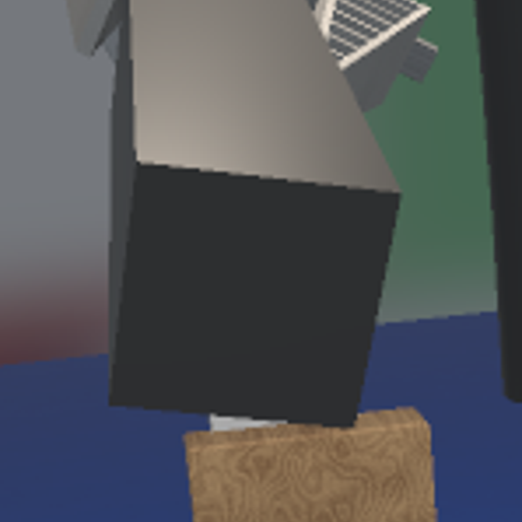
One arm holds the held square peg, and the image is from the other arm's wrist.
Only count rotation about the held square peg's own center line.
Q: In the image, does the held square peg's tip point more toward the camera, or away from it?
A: toward
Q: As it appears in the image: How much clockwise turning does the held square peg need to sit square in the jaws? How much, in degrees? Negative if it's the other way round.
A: 16.8
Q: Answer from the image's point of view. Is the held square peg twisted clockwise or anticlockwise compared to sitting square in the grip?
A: anticlockwise
